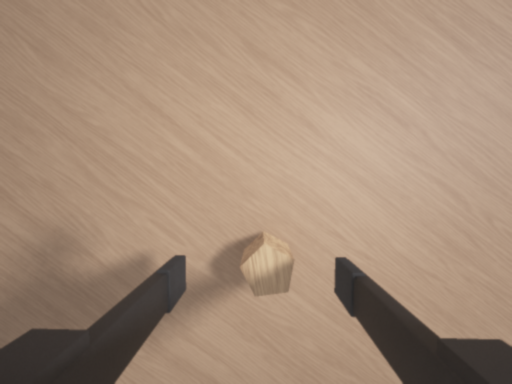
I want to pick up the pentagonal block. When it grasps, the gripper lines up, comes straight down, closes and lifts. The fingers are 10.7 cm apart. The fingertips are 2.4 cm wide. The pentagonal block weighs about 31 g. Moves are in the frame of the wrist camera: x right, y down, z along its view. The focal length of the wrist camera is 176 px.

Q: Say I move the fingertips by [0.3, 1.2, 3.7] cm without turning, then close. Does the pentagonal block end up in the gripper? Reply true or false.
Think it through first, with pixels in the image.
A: Open fingertips: [204, 267] and [319, 269]
Their height above the table: 2.0 cm
Way in: clear.
The fingers overlap it by 1.9 cm from their tips.
Width at the pads: 4.3 cm
Once gripped, the pads press on it head-on.
Weight: about 31 g
Center of mass: [267, 261], 0.6 cm horizontally from the middle of where it's gripped
The pads can hold that.
Answer: true
